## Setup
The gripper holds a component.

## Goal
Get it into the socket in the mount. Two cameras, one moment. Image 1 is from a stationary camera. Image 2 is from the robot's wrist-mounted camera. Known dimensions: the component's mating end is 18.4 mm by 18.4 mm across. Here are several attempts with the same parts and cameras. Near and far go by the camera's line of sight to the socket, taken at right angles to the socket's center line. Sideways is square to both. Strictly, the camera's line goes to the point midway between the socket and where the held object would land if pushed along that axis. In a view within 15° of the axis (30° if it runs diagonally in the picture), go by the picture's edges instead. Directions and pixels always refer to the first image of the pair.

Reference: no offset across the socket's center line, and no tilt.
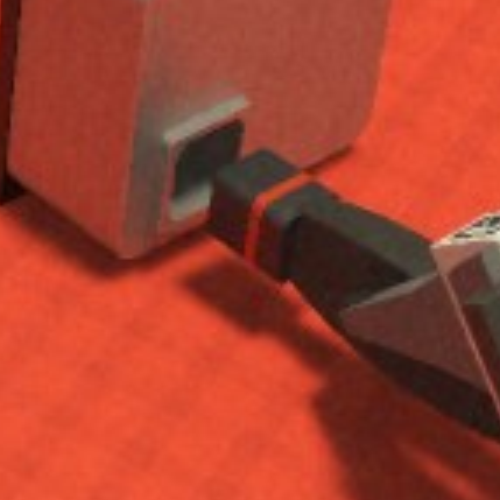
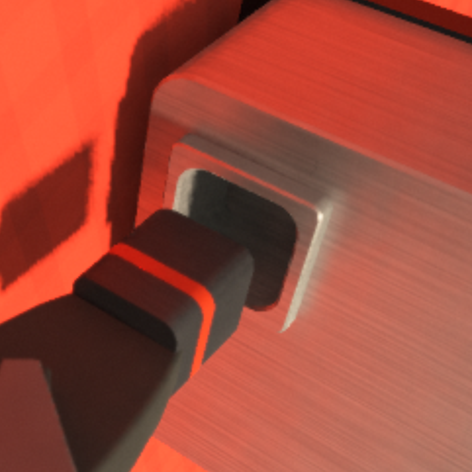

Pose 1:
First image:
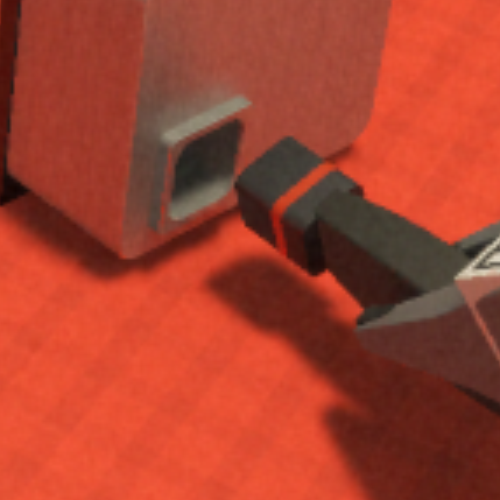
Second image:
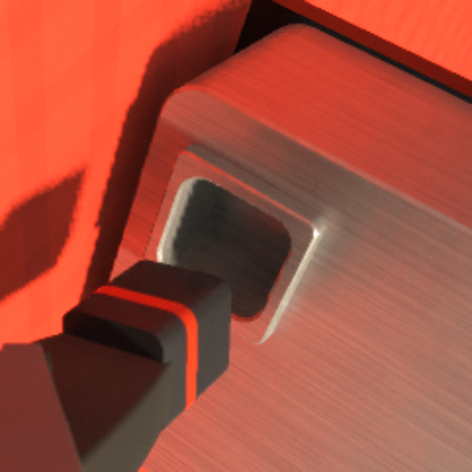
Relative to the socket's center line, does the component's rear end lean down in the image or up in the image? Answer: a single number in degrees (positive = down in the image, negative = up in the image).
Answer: 2

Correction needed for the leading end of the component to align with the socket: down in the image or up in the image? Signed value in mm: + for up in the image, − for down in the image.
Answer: -5.6

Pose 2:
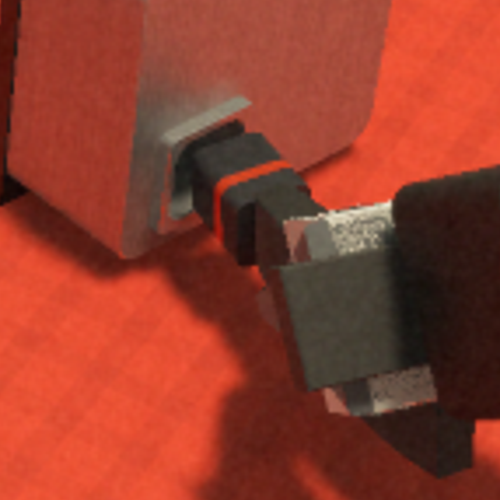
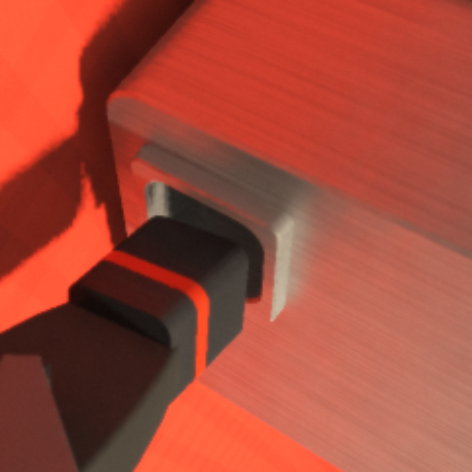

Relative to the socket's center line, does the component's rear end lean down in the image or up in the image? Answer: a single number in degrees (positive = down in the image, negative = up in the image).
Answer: 12

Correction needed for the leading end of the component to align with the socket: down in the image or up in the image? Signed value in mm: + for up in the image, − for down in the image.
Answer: -2.3
